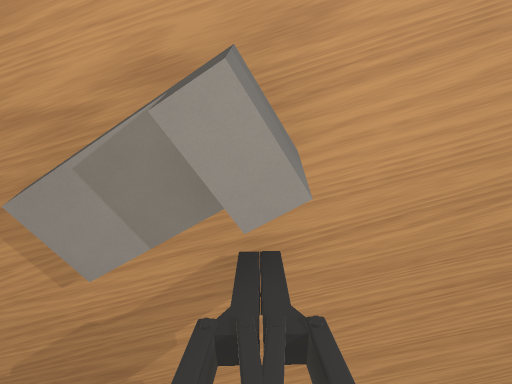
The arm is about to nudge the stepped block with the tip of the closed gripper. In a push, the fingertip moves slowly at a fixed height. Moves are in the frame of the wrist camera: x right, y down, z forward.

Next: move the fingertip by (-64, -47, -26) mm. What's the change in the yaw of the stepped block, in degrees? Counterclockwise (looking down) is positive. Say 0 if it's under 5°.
-44

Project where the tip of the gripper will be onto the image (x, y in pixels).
(112, 171)

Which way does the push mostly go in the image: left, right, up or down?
left

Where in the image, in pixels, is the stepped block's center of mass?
(171, 170)
